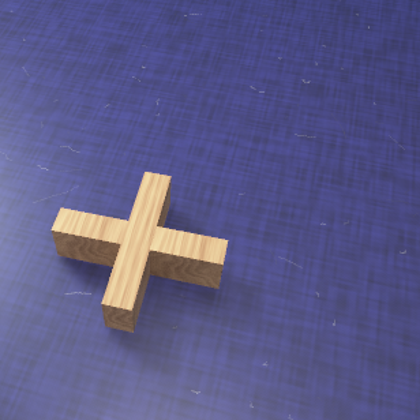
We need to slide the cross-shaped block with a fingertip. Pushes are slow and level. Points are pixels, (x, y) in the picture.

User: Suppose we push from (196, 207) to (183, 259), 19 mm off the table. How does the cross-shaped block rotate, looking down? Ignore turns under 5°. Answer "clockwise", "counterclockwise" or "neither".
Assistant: clockwise
